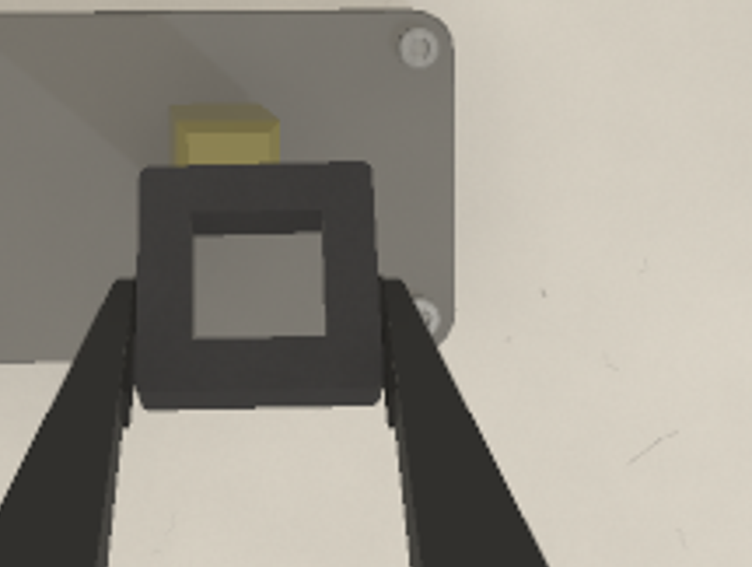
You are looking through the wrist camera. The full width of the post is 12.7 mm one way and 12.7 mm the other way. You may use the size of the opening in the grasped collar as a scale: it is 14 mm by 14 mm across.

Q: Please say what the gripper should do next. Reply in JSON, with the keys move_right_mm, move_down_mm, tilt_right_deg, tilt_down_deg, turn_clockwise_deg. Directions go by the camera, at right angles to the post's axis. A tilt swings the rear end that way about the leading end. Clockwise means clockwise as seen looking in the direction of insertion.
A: {"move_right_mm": -1.8, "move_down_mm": -10.6, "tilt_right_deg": 5, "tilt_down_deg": 31, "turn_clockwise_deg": 0}

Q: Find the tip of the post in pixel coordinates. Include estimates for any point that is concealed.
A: [229, 174]

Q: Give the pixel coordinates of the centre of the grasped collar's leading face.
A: [258, 294]

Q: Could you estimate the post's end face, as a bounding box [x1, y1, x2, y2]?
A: [187, 132, 270, 215]

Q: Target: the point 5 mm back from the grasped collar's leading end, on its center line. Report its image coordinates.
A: [257, 277]

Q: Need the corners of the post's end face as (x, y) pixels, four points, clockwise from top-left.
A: [187, 133], [270, 132], [270, 214], [188, 215]

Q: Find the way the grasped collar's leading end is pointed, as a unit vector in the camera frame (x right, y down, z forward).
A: [0.02, 0.50, 0.87]

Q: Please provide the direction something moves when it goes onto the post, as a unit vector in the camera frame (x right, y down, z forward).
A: [-0.08, -0.02, 1.00]

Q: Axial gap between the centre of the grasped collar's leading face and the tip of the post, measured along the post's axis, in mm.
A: Hard to tell from nearly end-on: roughly 5 to 27 mm. A side view would help.

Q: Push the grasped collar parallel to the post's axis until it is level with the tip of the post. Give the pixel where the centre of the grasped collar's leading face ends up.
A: [243, 261]
